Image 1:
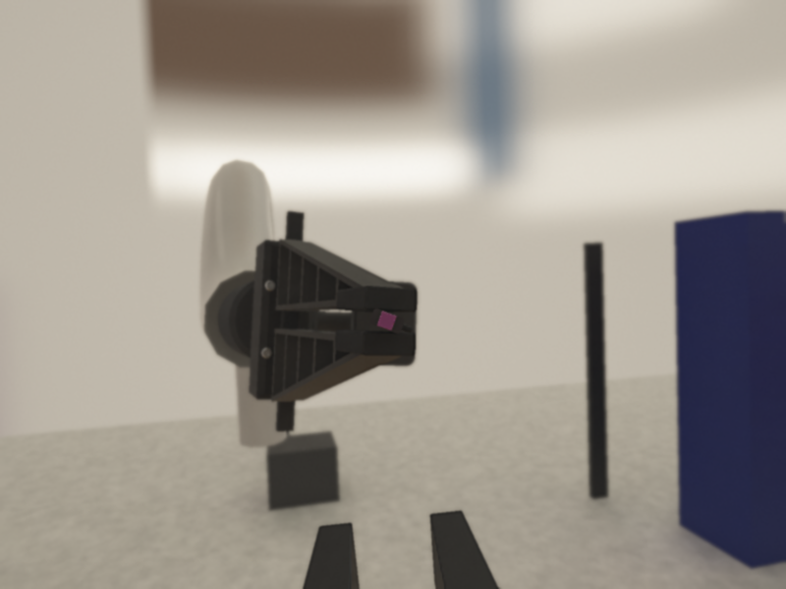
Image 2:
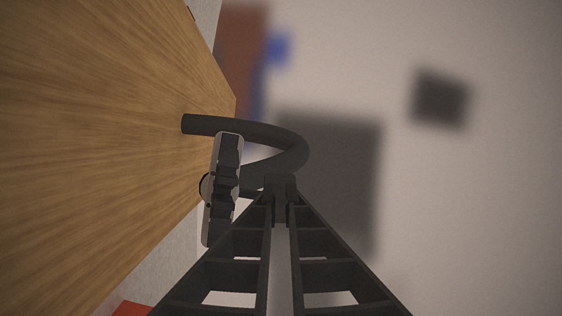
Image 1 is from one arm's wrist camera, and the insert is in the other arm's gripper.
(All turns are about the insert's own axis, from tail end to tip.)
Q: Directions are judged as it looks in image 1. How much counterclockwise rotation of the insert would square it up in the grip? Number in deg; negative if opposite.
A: 18
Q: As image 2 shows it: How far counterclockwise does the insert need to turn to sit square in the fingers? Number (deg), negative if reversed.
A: -18
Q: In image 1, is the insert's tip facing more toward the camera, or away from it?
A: toward
